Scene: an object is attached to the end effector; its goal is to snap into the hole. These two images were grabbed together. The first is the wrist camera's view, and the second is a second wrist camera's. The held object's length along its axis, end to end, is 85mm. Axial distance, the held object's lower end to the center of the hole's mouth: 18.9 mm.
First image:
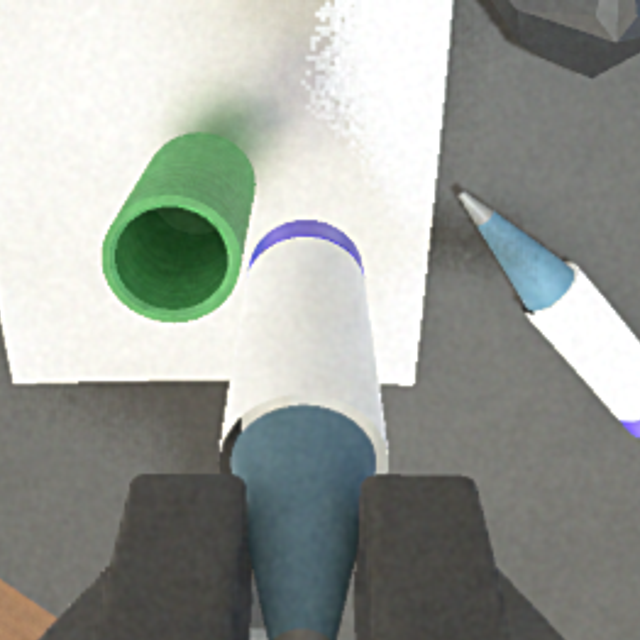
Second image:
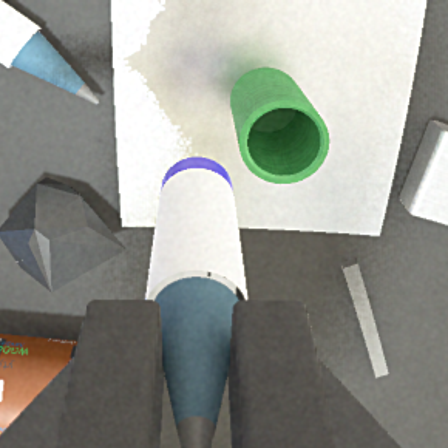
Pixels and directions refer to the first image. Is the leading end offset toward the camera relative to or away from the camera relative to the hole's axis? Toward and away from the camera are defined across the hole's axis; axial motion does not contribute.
Toward

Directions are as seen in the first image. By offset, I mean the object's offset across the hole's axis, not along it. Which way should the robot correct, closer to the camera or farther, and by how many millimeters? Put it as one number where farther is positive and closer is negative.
+11.3 mm

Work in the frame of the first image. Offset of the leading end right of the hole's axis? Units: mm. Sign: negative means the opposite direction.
22.6

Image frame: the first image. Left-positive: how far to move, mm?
22.6 mm
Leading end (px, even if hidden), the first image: (305, 269)
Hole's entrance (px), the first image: (170, 261)
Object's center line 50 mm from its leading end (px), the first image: (303, 456)
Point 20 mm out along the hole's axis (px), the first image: (152, 309)
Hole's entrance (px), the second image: (284, 143)
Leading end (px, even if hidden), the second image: (196, 187)
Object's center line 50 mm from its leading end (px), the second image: (196, 307)
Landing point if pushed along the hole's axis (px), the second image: (196, 160)
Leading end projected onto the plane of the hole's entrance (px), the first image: (306, 228)
